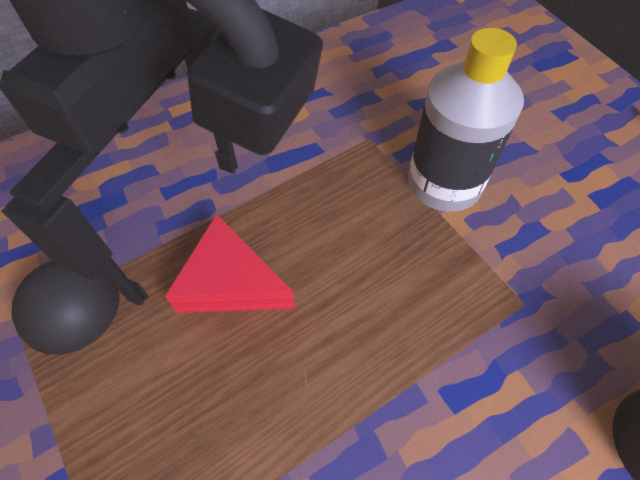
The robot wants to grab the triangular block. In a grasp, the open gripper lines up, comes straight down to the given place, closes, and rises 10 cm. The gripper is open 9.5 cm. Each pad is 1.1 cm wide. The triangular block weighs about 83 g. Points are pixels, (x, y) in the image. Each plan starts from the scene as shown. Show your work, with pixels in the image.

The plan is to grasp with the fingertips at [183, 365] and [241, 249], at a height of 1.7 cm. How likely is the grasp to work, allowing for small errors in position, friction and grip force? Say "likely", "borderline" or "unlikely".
Way in: a finger hits the triangular block at [233, 236].
Answer: unlikely

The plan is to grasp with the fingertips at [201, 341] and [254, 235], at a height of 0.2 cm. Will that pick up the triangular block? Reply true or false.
Way in: clear.
The fingers overlap it by 2.8 cm from their tips.
Width at the pads: 5.3 cm
Once gripped, the pads press on it about 25° from head-on.
Weight: about 83 g
Center of mass: [228, 274], 0.1 cm horizontally from the middle of where it's gripped
The pads can hold that.
Answer: true

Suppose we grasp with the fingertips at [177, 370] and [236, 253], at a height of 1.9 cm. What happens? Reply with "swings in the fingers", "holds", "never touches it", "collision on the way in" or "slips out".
Way in: a finger hits the triangular block at [229, 241].
Answer: collision on the way in

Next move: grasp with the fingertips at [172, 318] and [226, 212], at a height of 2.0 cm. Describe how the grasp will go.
Way in: clear.
The fingers overlap it by 1.1 cm from their tips.
Width at the pads: 7.2 cm
Once gripped, the pads press on it about 10° from head-on.
Weight: about 83 g
Center of mass: [228, 274], 2.4 cm horizontally from the middle of where it's gripped
The pads can hold that.
Answer: It's held firmly, and lifts cleanly.

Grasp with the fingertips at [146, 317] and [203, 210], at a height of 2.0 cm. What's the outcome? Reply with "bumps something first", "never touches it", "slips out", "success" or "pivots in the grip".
Way in: clear.
Between the pads: nothing. They close 0.4 cm to the side of it.
Answer: never touches it
